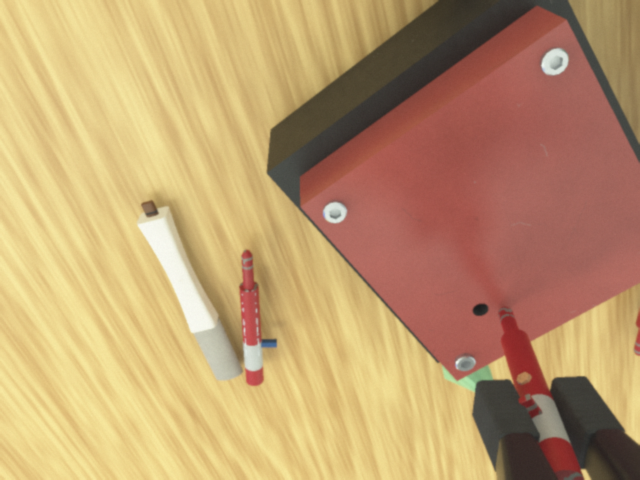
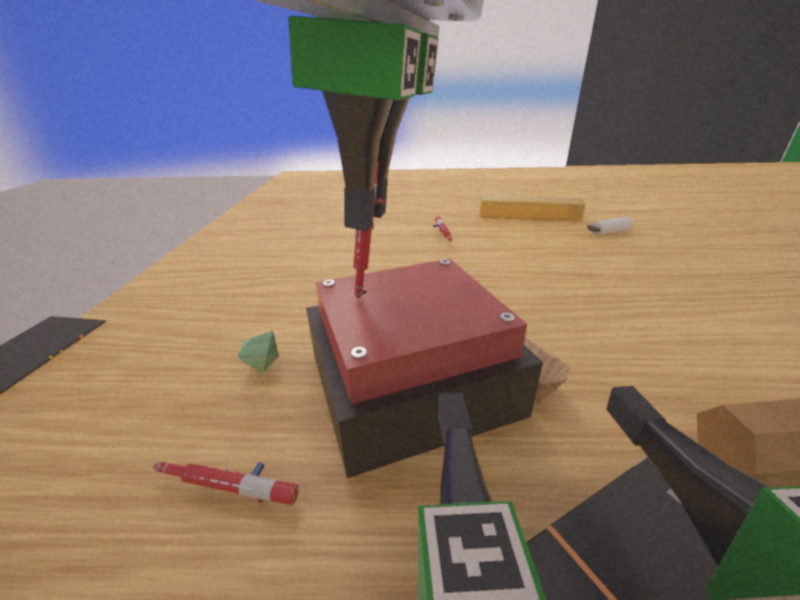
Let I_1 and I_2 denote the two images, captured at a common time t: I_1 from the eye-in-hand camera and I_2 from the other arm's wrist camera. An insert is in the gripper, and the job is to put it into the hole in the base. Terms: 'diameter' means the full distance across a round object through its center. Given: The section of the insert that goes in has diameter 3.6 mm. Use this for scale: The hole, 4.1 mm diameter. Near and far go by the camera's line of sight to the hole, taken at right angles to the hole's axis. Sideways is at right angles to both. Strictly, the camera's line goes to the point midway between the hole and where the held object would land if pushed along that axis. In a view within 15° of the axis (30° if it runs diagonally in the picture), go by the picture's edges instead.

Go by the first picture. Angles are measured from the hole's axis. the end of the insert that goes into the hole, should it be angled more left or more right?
left
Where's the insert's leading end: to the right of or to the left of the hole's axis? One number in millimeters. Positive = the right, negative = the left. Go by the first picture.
5.3
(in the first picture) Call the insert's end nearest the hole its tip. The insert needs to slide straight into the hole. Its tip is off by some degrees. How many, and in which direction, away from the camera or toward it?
9 degrees, away from the camera.
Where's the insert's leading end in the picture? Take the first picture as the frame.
x=504, y=309
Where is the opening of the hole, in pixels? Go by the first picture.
x=480, y=309
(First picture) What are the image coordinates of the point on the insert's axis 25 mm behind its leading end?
x=525, y=371
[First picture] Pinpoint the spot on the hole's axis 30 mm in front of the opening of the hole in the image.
x=520, y=398
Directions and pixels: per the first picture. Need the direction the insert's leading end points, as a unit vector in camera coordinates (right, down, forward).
[0.10, -0.42, 0.90]
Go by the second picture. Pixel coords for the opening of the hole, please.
x=362, y=292
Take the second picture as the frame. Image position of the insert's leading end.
x=358, y=297
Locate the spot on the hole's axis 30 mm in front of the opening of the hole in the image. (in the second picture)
x=356, y=226
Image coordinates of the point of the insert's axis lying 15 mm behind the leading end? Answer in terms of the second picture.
x=360, y=264
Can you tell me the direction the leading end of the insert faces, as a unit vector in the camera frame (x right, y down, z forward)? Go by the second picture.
[-0.12, 0.90, 0.41]
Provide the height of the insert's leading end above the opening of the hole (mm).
0.8 mm
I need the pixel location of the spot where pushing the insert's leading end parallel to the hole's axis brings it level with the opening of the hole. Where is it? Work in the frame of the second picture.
x=358, y=298
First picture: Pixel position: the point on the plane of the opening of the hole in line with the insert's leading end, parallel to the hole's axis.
x=503, y=307
